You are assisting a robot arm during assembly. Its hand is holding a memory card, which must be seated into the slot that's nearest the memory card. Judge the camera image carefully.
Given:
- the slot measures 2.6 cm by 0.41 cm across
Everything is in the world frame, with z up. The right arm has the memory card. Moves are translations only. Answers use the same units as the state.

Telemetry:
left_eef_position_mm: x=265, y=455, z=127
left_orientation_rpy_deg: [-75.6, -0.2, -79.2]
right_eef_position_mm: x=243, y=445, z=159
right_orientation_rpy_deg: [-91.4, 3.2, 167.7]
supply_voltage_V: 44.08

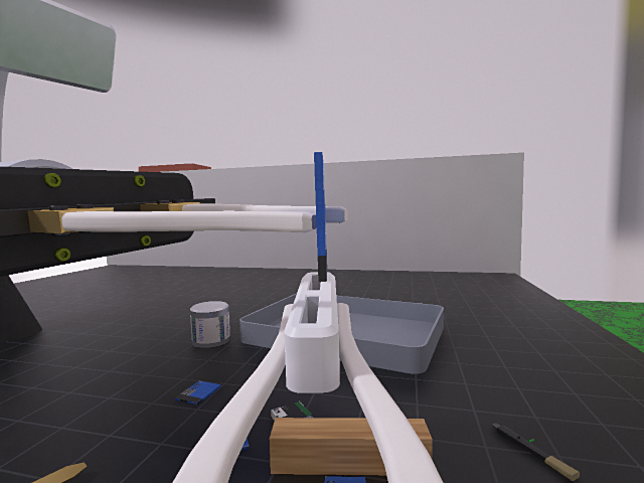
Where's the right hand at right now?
x=243, y=445, z=159
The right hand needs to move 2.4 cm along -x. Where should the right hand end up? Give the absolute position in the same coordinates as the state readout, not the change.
x=219, y=445, z=159
